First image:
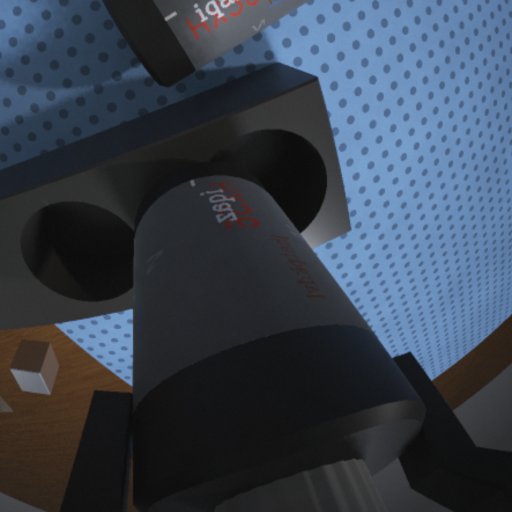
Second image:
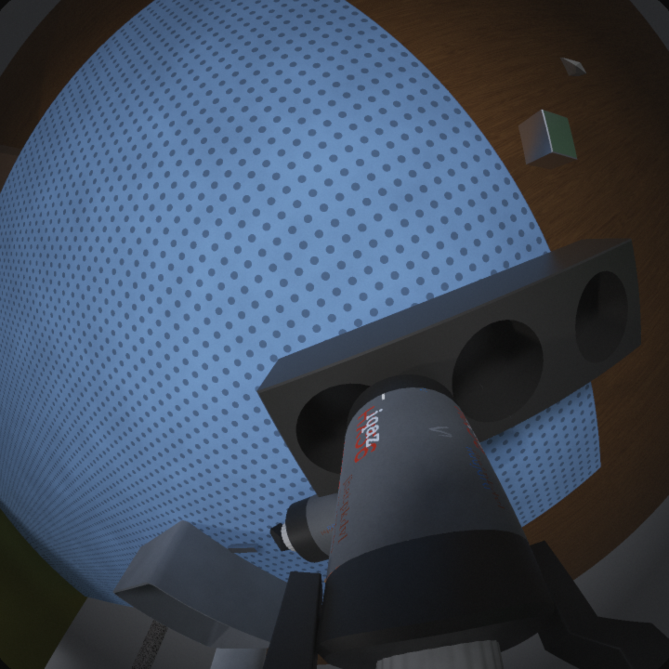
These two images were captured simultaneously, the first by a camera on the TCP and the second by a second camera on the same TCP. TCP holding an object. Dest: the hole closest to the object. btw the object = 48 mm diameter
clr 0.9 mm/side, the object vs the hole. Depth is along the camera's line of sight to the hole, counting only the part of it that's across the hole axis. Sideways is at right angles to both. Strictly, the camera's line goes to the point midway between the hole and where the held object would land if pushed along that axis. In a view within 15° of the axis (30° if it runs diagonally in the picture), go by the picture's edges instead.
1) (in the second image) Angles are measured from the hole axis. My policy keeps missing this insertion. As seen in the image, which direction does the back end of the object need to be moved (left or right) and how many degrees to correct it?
Right, 4 degrees
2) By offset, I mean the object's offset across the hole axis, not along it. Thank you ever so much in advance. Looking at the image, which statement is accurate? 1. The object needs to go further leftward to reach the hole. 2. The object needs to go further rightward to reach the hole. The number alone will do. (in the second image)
1
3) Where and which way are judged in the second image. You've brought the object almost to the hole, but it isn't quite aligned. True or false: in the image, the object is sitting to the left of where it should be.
False
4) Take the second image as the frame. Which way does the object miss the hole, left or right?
right
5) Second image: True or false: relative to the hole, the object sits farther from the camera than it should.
False
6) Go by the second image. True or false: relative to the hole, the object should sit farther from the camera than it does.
True
